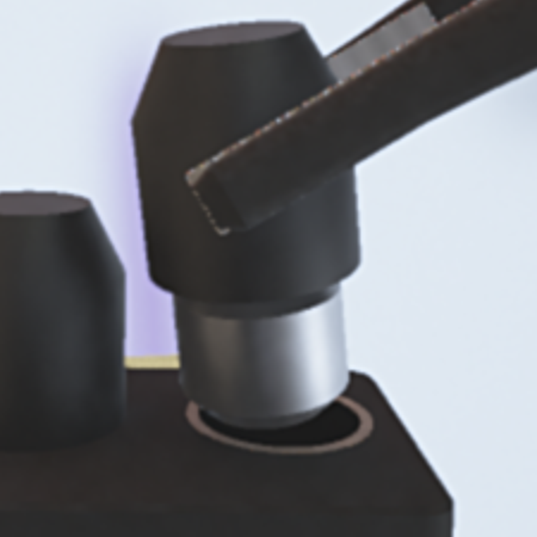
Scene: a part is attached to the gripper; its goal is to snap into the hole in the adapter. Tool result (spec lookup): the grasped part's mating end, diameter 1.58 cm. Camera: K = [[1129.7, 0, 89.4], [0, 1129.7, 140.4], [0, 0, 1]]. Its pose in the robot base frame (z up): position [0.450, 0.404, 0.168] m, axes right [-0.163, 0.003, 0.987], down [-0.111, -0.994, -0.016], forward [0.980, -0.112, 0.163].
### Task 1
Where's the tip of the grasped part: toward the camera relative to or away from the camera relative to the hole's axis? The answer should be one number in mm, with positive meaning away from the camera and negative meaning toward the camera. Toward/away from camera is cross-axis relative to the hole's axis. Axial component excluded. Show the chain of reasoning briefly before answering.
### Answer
Tip at [265, 401], hole at [278, 415]
Gap along the axis ≈ 3.5 mm
Pushed straight in, it lands at [265, 436]
Its miss has a component of 21.5 px toward the camera
Scale that way ≈ 3.87 px/mm
Offset = 21.5 / 3.87 = 5.6 mm
Answer: -5.6
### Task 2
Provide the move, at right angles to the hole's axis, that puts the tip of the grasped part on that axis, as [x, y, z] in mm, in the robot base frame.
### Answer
[4.8, 0.1, 3.0]
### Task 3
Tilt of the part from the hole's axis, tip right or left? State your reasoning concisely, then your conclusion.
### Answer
Tip at [265, 401]
30 mm back along its center line: [237, 94]
If it were straight, that would be at [273, 88]
The difference has a component of 35.3 px left
At about 11.1 px/mm, that's 35.3 / 11.1 = 3.2 mm
Its back end leans asin(3.2 / 30) = 6° that way, so its tip points right
Answer: right
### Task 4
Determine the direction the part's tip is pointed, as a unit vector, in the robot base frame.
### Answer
[0.09, -0.99, 0.14]
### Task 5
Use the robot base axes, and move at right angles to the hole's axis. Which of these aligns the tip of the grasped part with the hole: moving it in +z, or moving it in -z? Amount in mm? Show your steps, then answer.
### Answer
Move right ≈ 1.2 mm, along [-0.33, 0.00, 0.95]
Move away from the camera ≈ 5.6 mm, along [0.95, 0.02, 0.33]
z: 1.2 × 0.95 + 5.6 × 0.33 = 3.0 mm
Answer: +z, 3.0 mm
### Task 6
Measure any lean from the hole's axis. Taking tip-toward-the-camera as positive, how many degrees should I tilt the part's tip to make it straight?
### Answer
6 degrees
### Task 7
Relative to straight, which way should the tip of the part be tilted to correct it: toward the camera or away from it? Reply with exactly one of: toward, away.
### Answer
toward
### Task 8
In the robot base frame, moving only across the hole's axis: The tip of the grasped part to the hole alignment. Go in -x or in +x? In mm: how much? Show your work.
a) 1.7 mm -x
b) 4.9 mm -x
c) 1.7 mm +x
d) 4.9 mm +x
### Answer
Move right ≈ 1.2 mm, along [-0.33, 0.00, 0.95]
Move away from the camera ≈ 5.6 mm, along [0.95, 0.02, 0.33]
x: 1.2 × -0.33 + 5.6 × 0.95 = 4.9 mm
Answer: d
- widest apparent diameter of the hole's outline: 163 px
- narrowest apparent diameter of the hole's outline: 60 px
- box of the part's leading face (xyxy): [208, 376, 324, 428]
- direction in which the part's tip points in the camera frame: [0.12, 0.97, 0.22]
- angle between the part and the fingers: 66°
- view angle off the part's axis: 64°
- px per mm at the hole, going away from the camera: 3.7
